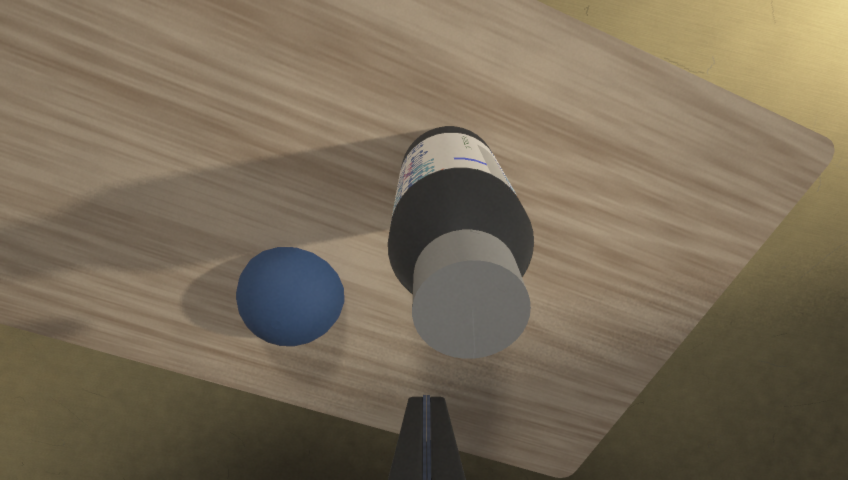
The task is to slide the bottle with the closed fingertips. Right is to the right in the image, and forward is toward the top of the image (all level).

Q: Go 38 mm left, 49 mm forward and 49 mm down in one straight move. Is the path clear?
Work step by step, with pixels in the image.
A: Path of the gripper's tip: [426, 404] to [324, 204]
Height above the table: 96 mm to 46 mm
Nothing is in the way.
Answer: Yes.
